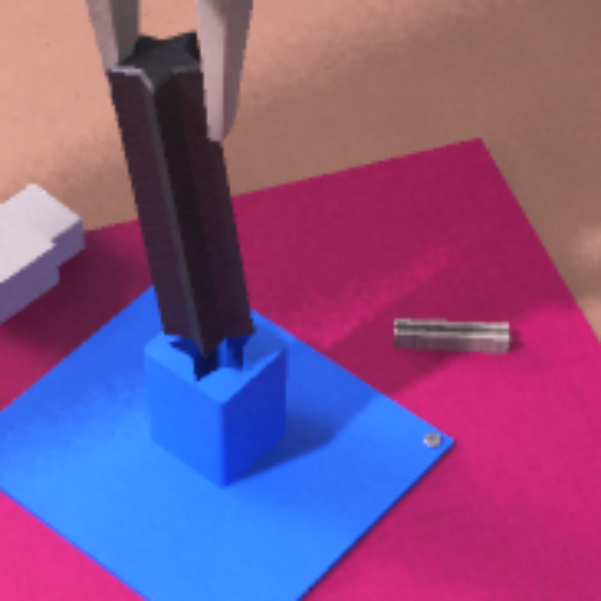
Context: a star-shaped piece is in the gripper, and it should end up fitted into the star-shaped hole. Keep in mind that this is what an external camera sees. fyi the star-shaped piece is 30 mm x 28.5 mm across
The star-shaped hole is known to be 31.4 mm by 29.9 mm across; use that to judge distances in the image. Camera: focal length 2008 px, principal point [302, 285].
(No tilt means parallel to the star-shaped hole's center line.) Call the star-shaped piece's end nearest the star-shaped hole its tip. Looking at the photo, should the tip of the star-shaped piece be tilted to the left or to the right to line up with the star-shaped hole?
To the left.

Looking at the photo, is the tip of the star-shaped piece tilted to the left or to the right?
To the right.

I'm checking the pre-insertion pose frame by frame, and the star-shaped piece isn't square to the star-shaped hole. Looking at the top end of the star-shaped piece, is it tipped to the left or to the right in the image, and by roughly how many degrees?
To the left, about 7°

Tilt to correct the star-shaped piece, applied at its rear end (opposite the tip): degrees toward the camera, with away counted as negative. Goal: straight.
4°

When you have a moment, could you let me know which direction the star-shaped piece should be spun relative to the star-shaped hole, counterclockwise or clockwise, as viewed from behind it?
Clockwise

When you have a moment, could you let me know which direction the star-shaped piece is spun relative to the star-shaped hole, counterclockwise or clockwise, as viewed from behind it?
Counterclockwise

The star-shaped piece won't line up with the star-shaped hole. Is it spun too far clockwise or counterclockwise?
It's spun 17° too far counterclockwise.
